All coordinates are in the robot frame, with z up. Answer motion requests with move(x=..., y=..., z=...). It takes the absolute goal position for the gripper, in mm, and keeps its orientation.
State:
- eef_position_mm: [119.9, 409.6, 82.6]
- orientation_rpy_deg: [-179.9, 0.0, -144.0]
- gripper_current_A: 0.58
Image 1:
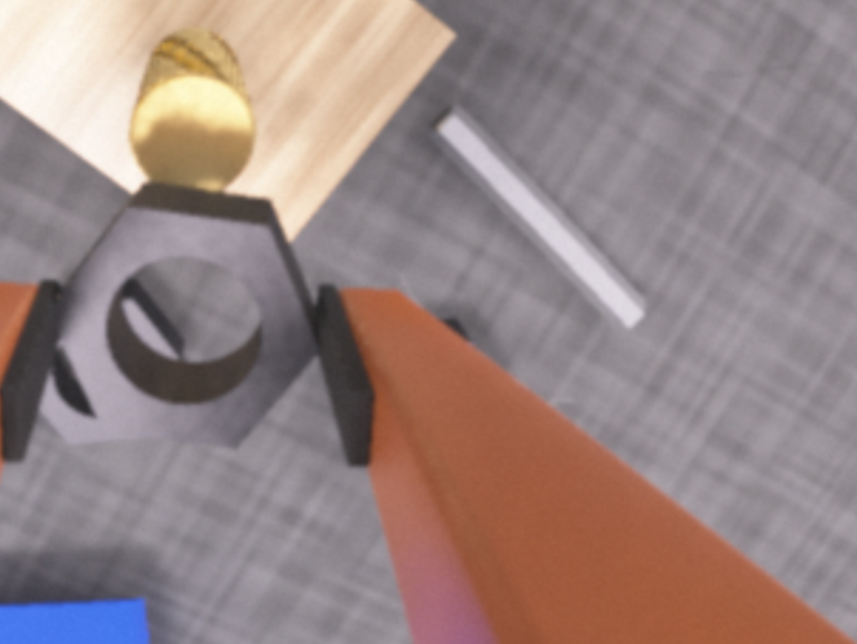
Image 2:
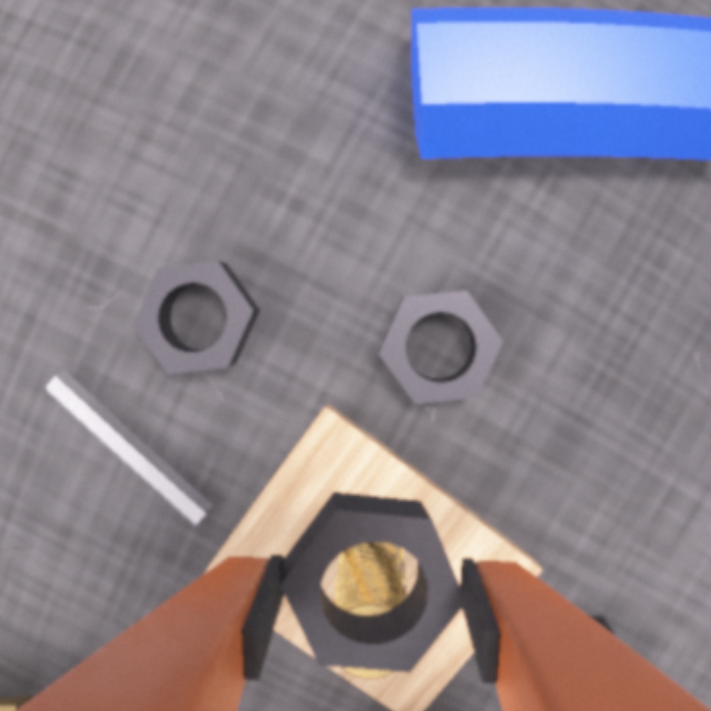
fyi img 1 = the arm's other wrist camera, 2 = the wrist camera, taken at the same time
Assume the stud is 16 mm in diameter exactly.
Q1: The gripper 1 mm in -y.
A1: move(x=119.9, y=408.6, z=82.6)
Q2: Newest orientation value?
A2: [-179.9, 0.0, -144.0]
